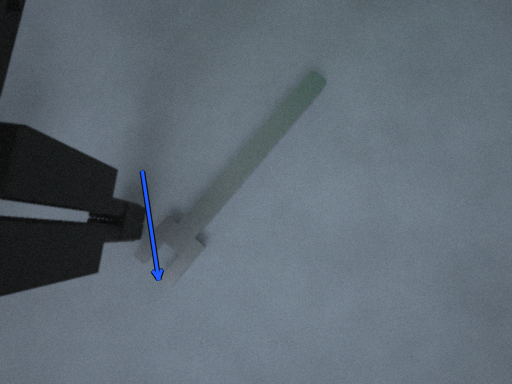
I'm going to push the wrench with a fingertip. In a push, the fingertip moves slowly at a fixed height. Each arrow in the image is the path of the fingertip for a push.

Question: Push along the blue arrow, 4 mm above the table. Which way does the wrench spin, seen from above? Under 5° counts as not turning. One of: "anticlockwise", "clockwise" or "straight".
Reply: anticlockwise
